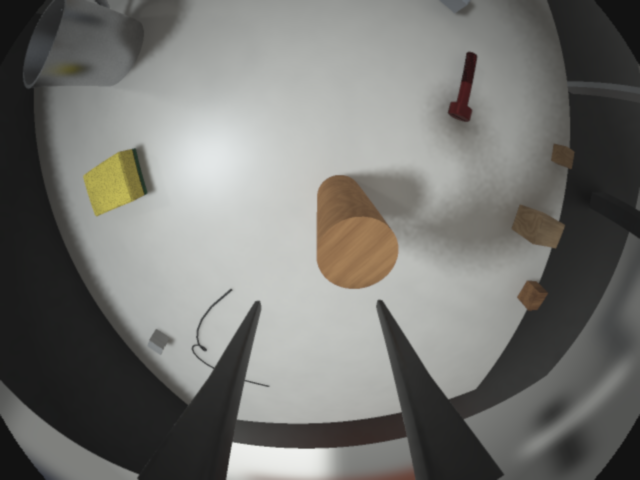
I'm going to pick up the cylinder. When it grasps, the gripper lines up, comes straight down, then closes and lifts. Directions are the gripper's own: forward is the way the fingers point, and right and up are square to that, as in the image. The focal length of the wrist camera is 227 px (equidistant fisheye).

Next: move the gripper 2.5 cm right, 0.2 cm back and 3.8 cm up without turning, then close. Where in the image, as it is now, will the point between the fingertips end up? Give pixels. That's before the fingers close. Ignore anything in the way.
(367, 251)

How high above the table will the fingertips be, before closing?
10.5 cm

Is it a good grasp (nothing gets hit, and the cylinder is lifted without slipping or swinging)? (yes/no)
yes

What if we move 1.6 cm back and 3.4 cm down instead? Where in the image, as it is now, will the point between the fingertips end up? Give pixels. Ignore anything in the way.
(319, 357)

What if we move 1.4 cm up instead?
(318, 287)

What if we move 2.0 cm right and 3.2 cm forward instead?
(345, 274)

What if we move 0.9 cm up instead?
(318, 294)

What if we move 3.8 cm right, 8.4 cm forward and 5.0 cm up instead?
(363, 188)

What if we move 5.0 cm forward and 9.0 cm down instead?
(319, 335)

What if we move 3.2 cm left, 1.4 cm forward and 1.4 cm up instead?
(267, 272)

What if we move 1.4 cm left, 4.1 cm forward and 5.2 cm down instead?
(303, 316)
